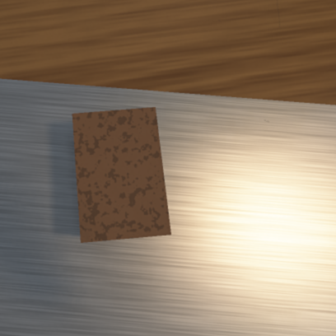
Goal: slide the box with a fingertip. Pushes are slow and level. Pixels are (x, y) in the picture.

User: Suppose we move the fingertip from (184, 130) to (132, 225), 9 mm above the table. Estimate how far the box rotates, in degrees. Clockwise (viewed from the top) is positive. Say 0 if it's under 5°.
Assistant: 18
